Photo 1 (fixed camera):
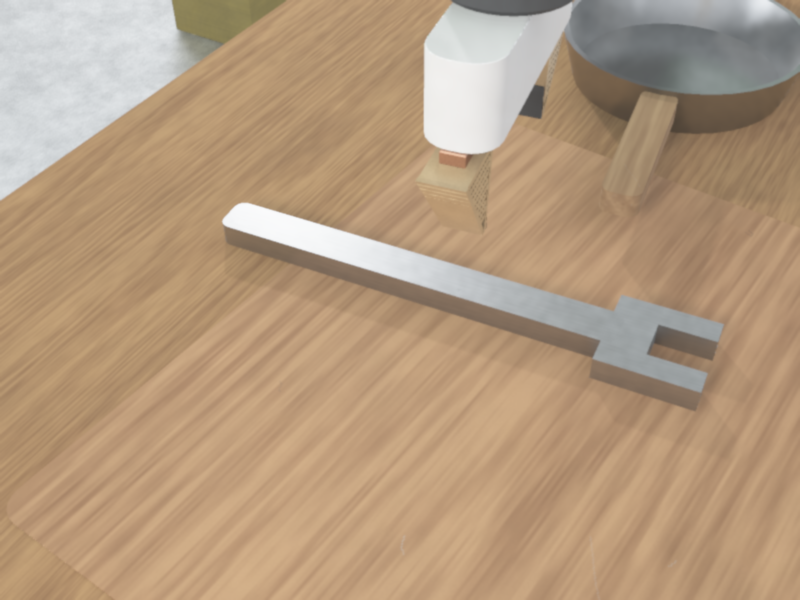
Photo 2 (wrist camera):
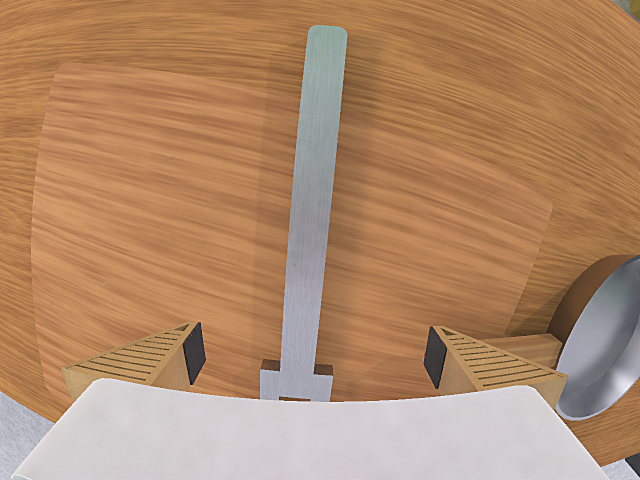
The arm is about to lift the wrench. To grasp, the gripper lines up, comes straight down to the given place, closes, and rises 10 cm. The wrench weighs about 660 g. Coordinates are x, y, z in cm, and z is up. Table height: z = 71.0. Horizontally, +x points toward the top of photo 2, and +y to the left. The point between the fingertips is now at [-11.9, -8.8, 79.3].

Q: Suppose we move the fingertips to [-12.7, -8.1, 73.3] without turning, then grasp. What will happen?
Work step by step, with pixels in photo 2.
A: Open fingertips: [226, 302] and [382, 306]
Their height above the table: 2.3 cm
Way in: clear.
Between the pads: nothing. They close 1.0 cm short of it.
Answer: The fingers miss it, and close on air.
